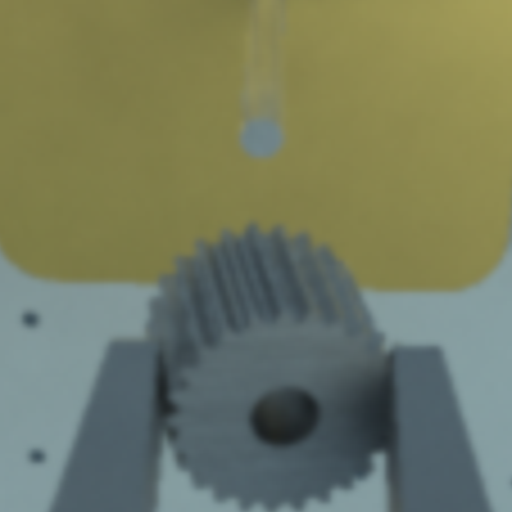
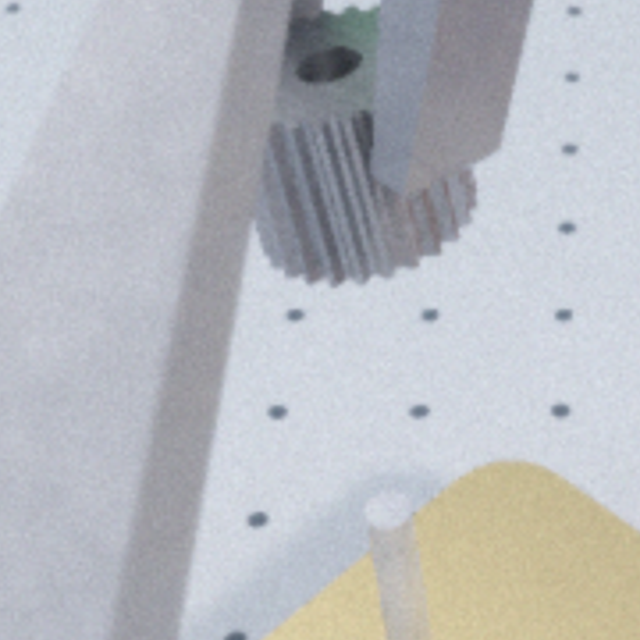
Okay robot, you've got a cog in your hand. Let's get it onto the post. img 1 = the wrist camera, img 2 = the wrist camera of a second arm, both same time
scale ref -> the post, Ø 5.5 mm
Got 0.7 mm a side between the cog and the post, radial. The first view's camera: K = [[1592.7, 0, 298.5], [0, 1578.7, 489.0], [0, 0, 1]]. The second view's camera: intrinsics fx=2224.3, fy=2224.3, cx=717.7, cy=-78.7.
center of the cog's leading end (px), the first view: (253, 322)
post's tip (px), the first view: (261, 138)
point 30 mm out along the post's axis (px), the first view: (256, 235)
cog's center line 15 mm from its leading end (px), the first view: (277, 393)
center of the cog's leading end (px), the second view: (370, 218)
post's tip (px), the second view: (388, 509)
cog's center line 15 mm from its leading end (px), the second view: (338, 101)
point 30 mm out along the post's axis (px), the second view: (358, 329)
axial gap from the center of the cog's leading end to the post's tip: 43.9 mm
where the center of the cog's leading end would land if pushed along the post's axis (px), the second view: (412, 490)
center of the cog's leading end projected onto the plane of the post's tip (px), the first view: (260, 165)

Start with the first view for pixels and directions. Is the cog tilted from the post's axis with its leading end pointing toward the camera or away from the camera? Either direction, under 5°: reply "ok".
ok

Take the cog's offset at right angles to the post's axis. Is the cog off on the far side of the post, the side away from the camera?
Yes

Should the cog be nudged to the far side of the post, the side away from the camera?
No

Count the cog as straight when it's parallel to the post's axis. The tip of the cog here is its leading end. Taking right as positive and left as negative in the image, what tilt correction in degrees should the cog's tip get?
10°

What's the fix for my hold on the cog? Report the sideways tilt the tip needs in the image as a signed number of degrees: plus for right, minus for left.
10°
